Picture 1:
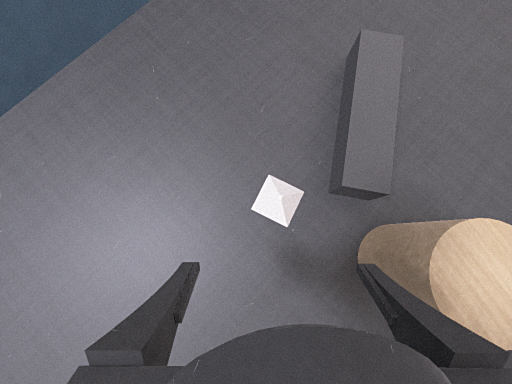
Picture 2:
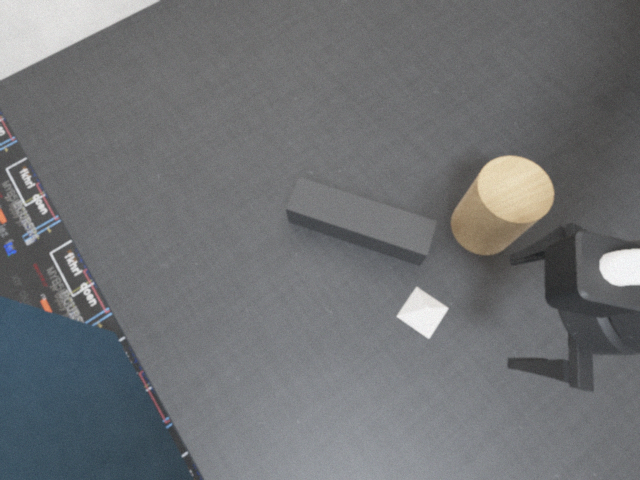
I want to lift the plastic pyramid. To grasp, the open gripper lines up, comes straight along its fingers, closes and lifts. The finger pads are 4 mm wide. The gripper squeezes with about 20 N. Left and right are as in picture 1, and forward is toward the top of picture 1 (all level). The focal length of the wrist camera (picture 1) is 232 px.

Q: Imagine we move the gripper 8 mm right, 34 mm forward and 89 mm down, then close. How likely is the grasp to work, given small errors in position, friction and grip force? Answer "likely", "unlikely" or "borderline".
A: unlikely

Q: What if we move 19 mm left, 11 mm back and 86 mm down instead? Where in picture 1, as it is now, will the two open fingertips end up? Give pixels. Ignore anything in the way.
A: [201, 265] and [285, 266]

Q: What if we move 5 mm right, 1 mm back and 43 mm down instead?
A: [224, 258] and [334, 259]

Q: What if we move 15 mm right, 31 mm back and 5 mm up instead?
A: [233, 353] and [407, 354]

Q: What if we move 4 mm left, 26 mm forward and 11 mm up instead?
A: [187, 202] and [353, 203]

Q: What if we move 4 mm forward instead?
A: [200, 255] and [355, 257]

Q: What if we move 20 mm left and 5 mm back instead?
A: [150, 278] and [308, 279]

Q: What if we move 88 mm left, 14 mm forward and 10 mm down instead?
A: [19, 231] and [159, 232]
